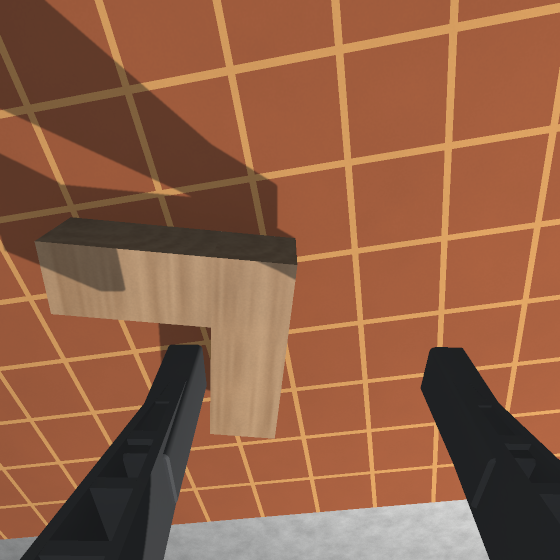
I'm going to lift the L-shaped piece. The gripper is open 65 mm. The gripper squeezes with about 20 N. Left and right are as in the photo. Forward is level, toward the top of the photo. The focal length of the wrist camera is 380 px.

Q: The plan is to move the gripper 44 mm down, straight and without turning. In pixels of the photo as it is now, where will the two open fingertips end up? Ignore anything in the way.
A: (225, 292) and (388, 294)

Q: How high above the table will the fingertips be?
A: 9 mm

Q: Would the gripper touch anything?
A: Yes.

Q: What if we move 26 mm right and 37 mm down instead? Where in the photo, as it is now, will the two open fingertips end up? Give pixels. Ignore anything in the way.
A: (289, 302) and (460, 303)

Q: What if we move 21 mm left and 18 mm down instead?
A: (154, 329) and (345, 331)
